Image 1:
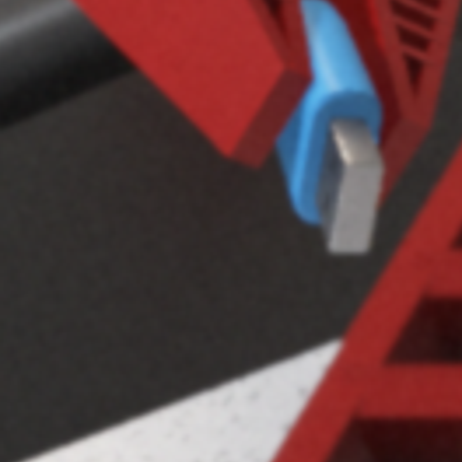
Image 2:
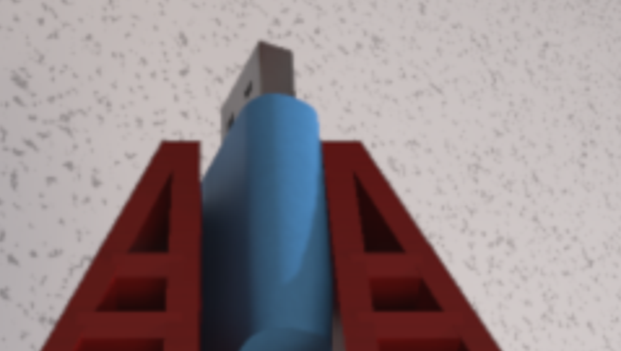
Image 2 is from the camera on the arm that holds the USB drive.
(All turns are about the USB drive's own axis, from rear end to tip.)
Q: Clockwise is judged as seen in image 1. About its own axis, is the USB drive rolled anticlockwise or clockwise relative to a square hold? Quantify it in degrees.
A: Anticlockwise, 22 degrees
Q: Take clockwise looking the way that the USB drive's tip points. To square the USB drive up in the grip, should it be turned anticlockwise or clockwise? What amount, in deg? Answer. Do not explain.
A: Anticlockwise, 22 degrees
